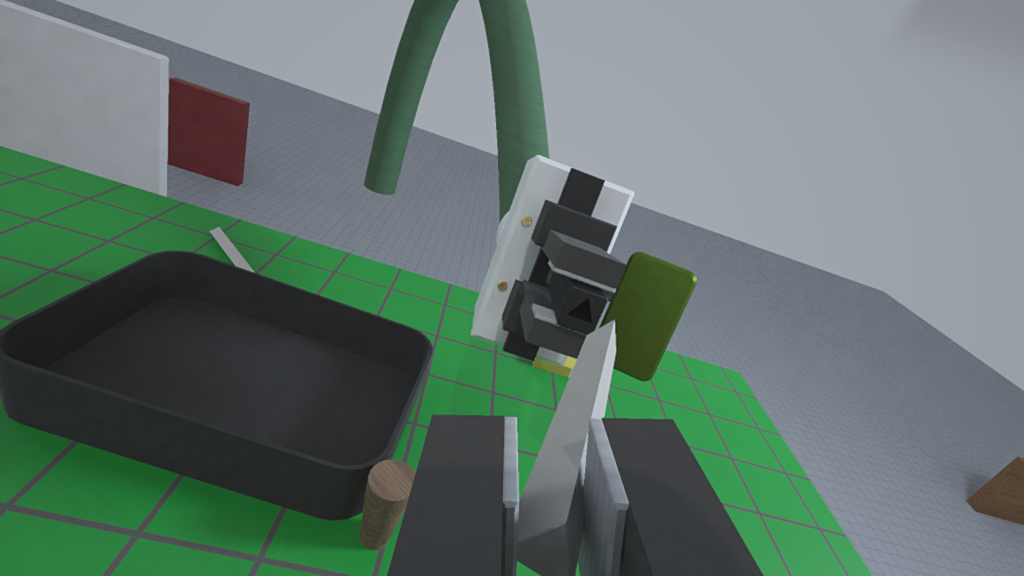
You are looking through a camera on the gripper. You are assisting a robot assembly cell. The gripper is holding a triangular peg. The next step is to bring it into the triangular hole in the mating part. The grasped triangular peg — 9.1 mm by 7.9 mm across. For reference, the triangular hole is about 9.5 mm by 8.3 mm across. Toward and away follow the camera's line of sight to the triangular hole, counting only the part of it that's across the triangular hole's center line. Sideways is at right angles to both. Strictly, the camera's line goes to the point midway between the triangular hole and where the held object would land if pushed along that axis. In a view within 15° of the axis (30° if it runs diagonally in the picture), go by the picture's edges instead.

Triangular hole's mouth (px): [582, 312]
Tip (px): [605, 335]
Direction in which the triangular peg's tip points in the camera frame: [0.26, -0.19, 0.95]
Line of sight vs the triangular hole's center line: 22°
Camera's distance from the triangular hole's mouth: 16.6 cm
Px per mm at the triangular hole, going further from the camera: 2.8
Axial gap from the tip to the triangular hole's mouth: 29.0 mm
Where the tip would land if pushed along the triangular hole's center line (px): [589, 301]
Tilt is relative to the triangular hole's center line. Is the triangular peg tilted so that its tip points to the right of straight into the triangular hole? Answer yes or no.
yes
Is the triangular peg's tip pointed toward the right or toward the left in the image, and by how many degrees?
Toward the right, 11°
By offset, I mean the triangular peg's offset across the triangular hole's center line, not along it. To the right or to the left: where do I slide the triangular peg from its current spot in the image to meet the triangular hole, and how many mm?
To the left, 3.5 mm
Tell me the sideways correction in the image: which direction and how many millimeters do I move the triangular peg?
Left, 3.5 mm
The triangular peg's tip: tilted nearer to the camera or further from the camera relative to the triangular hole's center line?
Further
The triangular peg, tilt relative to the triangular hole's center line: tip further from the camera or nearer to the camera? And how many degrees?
Further, 12°
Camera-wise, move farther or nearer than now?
Farther
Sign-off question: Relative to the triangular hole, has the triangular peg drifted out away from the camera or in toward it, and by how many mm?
In toward the camera, 2.4 mm
